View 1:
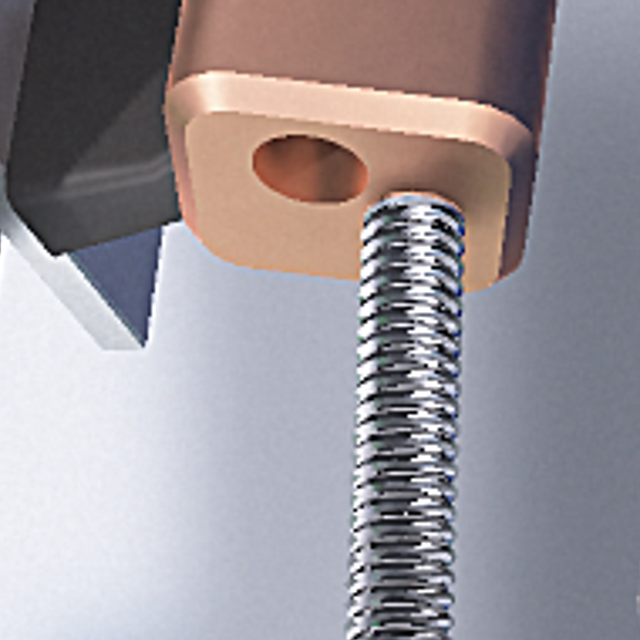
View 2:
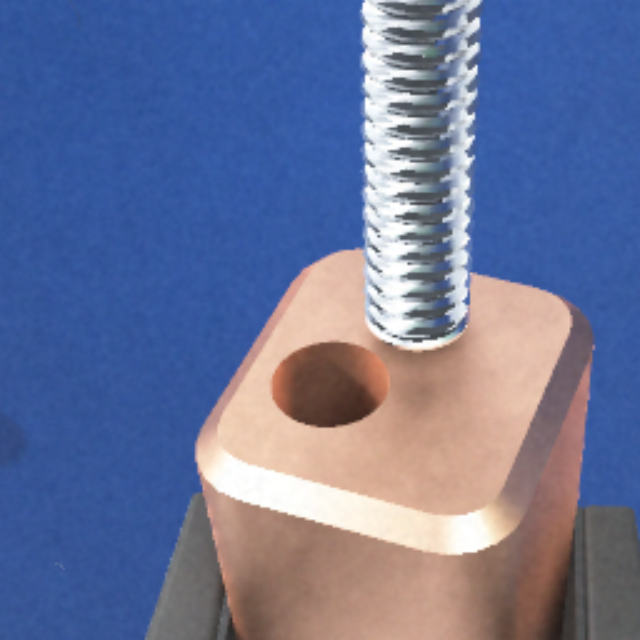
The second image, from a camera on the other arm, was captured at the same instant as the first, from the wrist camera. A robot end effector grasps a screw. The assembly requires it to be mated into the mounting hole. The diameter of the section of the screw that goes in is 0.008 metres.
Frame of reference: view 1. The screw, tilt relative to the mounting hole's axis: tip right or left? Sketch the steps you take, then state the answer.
Tip at (414,217)
30 mm back along its center line: (400,590)
If it were straight, that would be at (362,586)
The difference has a component of 37.9 px right
At about 13.91 px/mm, that's 37.9 / 13.91 = 2.7 mm
Its tail end leans asin(2.7 / 30) = 5° that way, so its tip points left
Answer: Left
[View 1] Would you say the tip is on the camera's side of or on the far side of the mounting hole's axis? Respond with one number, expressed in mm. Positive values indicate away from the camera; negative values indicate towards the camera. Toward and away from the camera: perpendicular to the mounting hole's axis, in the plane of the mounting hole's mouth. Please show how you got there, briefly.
View 1: tip at (414,217), mounting hole at (310,170)
View 2: tip at (416,320), mounting hole at (330,383)
Let g be the gap along the axis, d the offset away from view 1's camera, and s the offset to the right in view 1
s ≈ 8.2 mm
In view 1 it looks 1.9 mm out along the axis: 0.85 g + 0.53 d - 0.02 s = 1.9
In view 2 it looks 7.0 mm across the axis (right is positive): 0.85 d + 0.53 s = 7.0
Solving: g = 0.5 mm, d = 3.1 mm
Answer: 3.1
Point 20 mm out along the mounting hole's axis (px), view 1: (272,417)
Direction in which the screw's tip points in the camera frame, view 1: [0.03, -0.97, 0.24]
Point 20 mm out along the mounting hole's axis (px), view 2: (306,157)
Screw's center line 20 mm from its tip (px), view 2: (420,78)
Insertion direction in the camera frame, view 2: [0.01, 0.63, 0.78]
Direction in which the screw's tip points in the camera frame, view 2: [-0.02, 0.69, 0.73]
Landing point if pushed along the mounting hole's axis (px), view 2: (416,324)
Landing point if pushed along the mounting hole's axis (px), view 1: (415,212)
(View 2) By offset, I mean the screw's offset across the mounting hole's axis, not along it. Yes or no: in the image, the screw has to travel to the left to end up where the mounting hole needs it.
Yes
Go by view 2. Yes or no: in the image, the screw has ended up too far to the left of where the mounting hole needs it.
No
